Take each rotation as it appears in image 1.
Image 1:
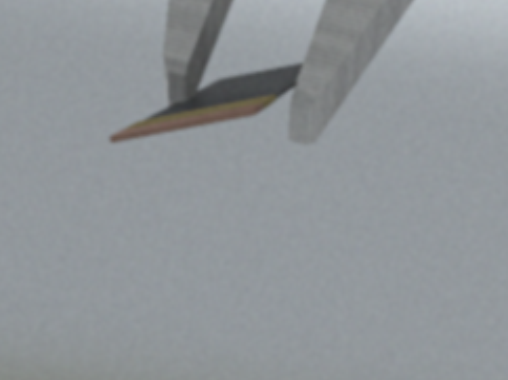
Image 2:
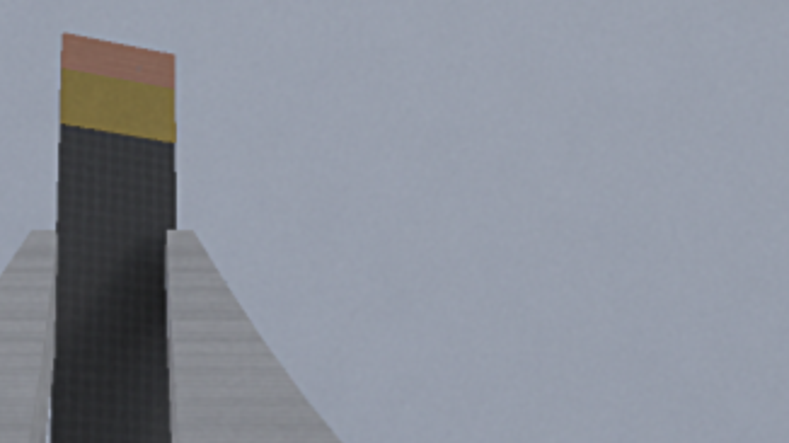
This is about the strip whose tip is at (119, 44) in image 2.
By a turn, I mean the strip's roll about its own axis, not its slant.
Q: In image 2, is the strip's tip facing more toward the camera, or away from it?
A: Away
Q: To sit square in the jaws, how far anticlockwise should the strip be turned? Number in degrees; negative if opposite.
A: -26
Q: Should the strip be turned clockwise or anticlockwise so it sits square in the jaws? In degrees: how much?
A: 26 deg clockwise
